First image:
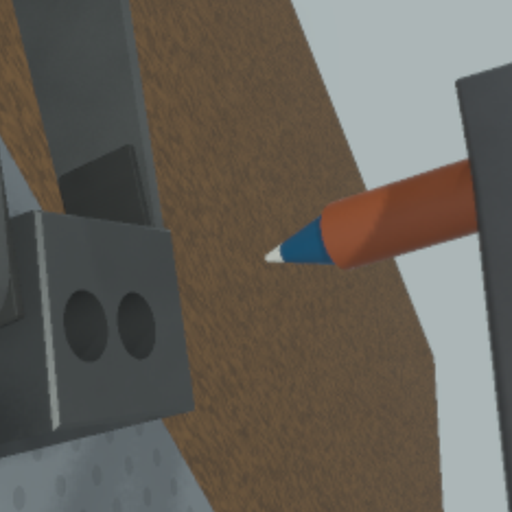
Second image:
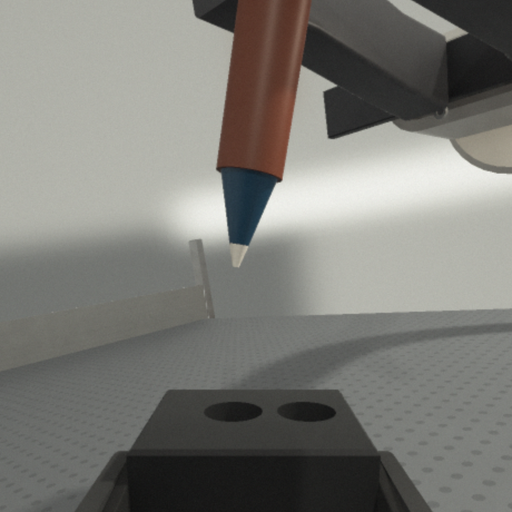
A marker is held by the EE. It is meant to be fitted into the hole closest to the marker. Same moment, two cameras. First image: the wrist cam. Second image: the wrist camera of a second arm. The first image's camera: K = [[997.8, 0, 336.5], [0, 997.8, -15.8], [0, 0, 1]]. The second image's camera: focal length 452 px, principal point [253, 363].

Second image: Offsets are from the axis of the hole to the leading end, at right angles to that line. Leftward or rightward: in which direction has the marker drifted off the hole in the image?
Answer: Rightward
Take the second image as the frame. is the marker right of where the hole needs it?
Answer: yes
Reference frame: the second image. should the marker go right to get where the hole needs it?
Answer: no
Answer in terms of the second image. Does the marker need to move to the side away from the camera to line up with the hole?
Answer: Yes
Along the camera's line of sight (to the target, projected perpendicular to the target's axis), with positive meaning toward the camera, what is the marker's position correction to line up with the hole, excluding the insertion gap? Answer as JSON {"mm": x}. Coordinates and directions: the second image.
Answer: {"mm": -4.9}
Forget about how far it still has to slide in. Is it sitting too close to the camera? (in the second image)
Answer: Yes
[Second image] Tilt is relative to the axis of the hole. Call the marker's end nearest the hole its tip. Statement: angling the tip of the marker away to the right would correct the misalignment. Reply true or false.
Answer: true
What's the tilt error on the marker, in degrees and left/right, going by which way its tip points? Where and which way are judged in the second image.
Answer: 9° left
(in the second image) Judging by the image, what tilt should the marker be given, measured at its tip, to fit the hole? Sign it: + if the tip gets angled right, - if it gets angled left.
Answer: 9°
